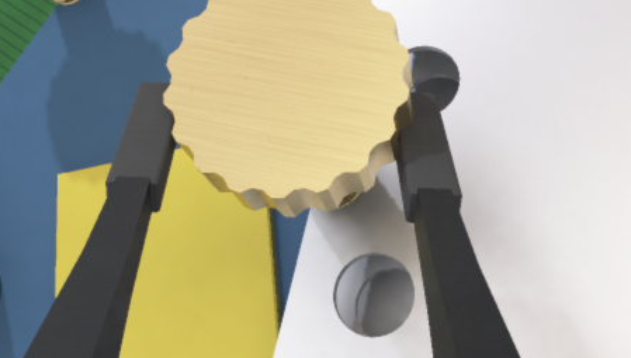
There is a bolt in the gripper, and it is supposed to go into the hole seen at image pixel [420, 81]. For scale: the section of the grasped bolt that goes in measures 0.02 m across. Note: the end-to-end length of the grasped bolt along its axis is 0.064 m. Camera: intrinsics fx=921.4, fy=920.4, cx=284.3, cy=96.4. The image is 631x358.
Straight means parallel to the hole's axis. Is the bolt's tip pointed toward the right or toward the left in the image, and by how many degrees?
Toward the left, 10°
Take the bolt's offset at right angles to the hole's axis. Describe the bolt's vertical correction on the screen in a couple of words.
Move it up
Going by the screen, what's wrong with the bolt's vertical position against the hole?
It's low
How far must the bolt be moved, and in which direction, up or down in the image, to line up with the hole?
23.6 mm up
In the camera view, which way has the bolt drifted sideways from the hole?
To the left
